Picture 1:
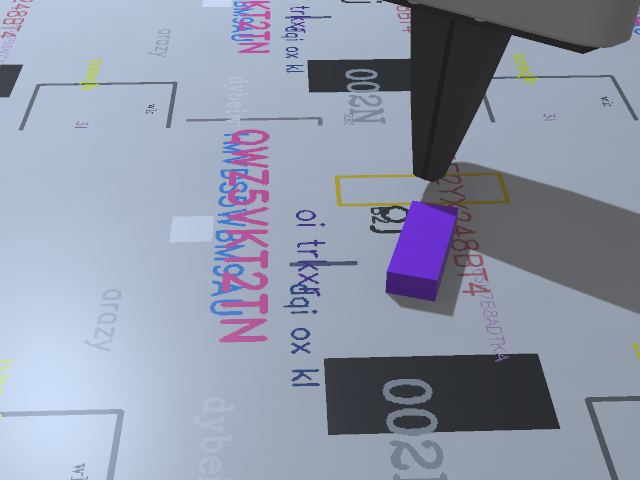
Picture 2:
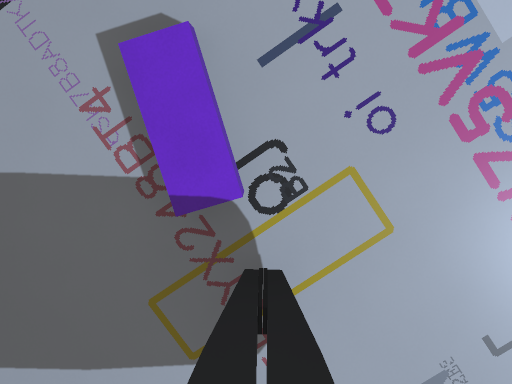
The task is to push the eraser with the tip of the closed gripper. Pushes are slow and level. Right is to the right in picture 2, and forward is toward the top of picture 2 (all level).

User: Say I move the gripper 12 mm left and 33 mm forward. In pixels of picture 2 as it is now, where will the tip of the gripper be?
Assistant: (225, 185)

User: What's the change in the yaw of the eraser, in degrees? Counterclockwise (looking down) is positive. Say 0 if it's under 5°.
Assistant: 0

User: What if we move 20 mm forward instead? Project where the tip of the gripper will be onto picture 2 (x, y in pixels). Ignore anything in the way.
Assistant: (263, 224)
